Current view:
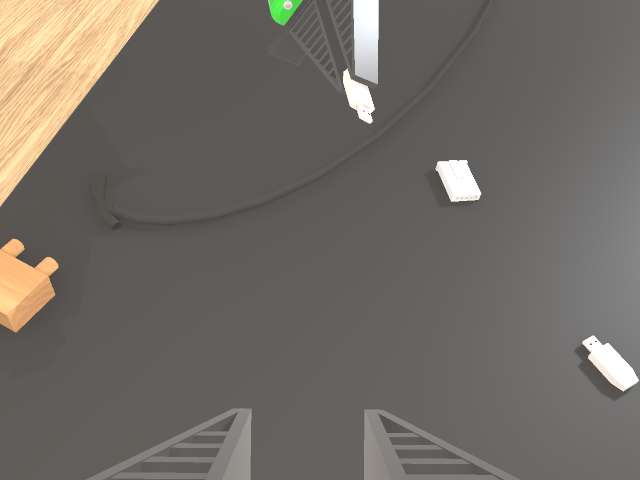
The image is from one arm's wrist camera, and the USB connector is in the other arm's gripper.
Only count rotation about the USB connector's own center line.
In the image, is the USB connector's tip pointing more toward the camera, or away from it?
toward

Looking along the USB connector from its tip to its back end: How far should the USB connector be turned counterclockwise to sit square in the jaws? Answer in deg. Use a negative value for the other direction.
8
